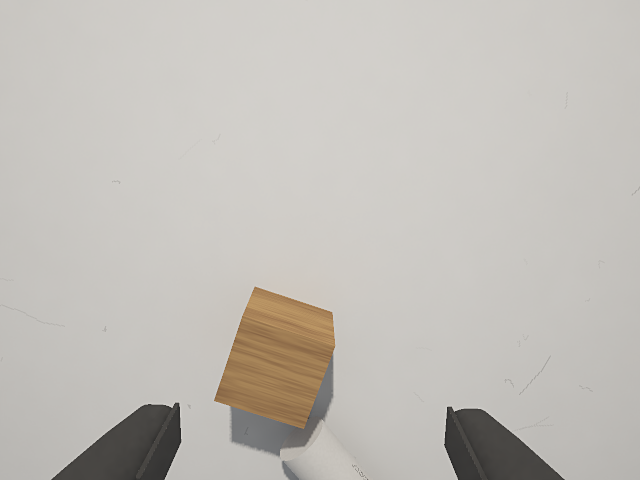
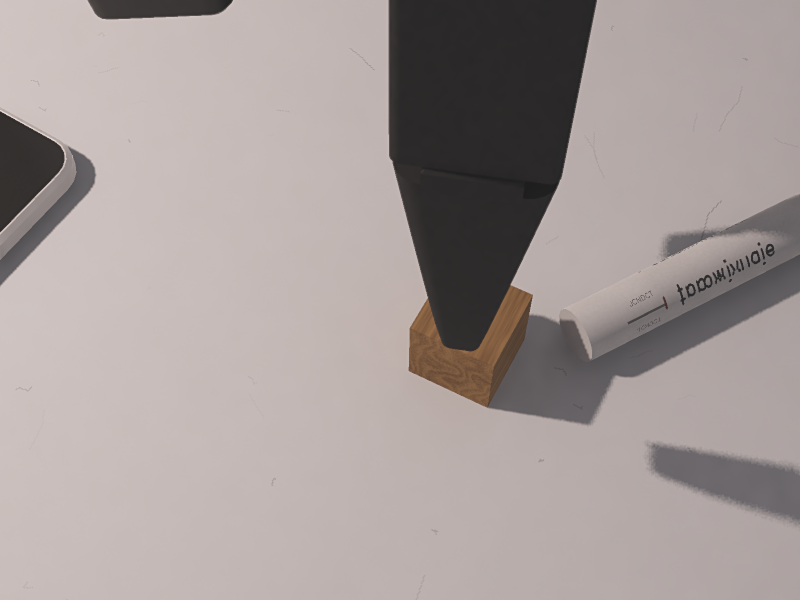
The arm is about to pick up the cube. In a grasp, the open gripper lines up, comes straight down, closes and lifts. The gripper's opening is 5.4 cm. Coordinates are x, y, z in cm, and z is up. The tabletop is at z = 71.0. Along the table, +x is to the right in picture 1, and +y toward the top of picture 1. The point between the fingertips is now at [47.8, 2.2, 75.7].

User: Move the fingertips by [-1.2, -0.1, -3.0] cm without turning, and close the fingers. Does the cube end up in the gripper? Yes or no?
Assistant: Yes

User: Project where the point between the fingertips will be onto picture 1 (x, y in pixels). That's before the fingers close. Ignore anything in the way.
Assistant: [269, 362]

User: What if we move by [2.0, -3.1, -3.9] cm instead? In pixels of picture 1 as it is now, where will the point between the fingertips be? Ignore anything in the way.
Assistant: [381, 442]

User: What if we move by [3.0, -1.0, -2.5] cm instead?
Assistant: [431, 401]
